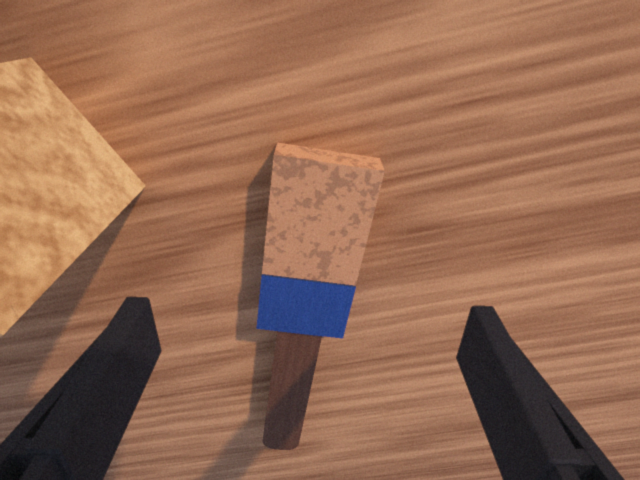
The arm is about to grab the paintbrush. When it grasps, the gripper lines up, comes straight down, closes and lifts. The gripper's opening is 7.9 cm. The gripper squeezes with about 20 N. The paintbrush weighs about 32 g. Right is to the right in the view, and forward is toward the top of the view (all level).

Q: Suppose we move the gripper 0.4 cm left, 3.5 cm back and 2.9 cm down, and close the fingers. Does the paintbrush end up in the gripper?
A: No.

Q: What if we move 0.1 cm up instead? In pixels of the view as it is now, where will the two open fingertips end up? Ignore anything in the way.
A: (155, 327) and (463, 335)

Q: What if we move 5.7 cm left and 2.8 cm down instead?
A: (8, 263) and (258, 270)
